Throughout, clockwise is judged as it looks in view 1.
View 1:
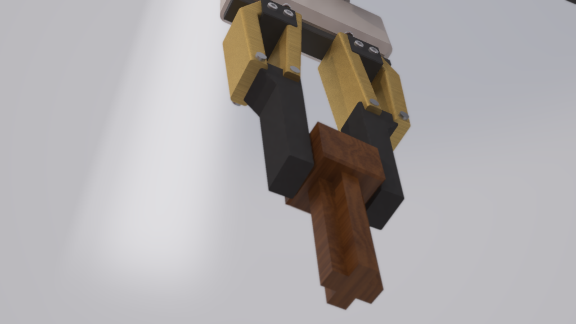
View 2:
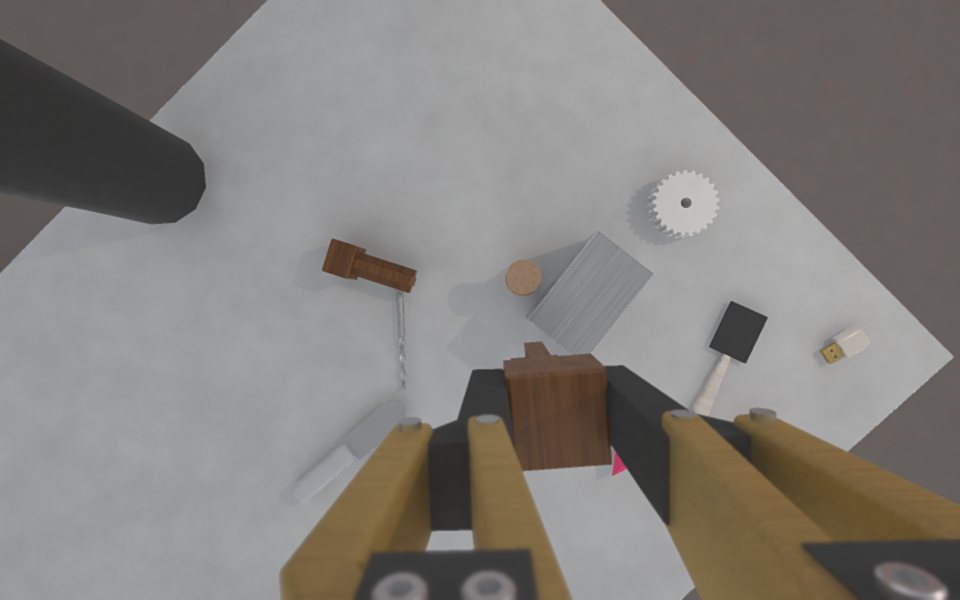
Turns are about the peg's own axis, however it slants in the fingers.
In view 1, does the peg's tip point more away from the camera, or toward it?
toward
